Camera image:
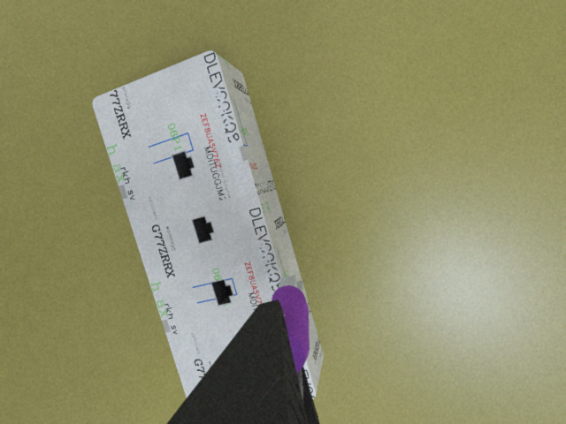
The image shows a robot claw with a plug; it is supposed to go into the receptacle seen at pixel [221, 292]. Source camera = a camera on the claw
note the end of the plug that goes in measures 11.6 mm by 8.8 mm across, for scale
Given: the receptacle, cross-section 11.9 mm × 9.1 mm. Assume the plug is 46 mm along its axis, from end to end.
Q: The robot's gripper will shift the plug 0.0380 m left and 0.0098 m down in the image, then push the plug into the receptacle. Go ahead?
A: No. Swing the plug's back end 9° left and 6° up in the image, pivoting on its tip. Then make that move, and slide it straight in.
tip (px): [291, 288]
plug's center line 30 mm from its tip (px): [288, 326]
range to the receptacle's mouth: 18.0 cm
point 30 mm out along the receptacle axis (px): [193, 318]
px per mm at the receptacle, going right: 1.9
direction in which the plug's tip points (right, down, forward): [0.06, -0.24, 0.97]
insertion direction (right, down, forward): [0.22, -0.14, 0.97]
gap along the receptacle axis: 0.0124 m
